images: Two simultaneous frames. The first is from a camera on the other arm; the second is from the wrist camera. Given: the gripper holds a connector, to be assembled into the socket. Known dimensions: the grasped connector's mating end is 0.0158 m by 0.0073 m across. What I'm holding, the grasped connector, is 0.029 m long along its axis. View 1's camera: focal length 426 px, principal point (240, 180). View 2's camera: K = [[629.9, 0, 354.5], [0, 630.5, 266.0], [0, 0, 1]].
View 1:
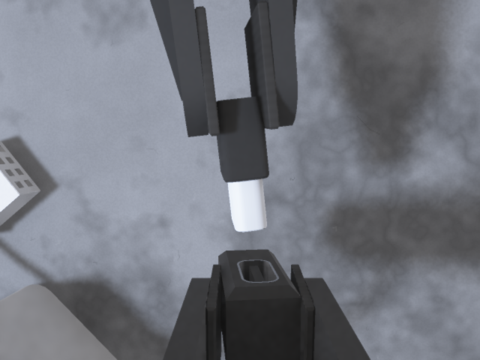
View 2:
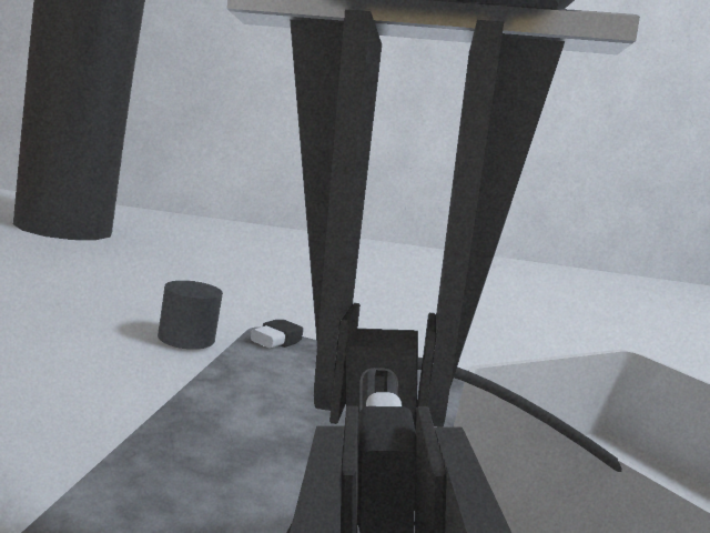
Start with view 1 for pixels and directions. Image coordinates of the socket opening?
(256, 270)
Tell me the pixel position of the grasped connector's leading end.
(248, 222)
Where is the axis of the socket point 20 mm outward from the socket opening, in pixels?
(256, 187)
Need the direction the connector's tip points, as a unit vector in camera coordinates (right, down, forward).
[0.11, 0.98, 0.15]
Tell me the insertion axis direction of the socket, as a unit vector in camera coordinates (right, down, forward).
[0.01, 0.99, 0.11]
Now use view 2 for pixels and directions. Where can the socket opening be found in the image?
(378, 403)
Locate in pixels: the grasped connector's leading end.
(383, 428)
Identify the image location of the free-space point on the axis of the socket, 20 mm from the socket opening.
(370, 443)
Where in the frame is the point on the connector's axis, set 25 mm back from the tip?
(387, 487)
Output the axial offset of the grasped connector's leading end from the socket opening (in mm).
11.5 mm
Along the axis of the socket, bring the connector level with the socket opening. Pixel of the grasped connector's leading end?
(387, 406)
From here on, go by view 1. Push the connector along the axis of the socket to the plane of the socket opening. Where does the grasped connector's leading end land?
(248, 270)
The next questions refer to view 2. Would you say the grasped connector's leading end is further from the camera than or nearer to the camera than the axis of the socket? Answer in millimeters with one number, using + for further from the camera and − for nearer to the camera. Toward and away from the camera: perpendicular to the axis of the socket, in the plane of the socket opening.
0.3
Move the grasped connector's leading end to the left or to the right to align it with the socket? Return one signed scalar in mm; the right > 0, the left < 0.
-1.9
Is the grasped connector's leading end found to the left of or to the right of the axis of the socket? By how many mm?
right, 1.9 mm
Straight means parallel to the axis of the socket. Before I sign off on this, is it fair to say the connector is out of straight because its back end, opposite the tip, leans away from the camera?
No
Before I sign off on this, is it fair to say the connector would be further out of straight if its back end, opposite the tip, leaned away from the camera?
No
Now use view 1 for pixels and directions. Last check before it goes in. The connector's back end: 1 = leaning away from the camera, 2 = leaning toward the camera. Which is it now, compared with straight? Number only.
2
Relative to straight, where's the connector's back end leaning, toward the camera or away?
It's leaning toward the camera.
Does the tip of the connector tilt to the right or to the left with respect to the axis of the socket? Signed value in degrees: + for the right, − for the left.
6
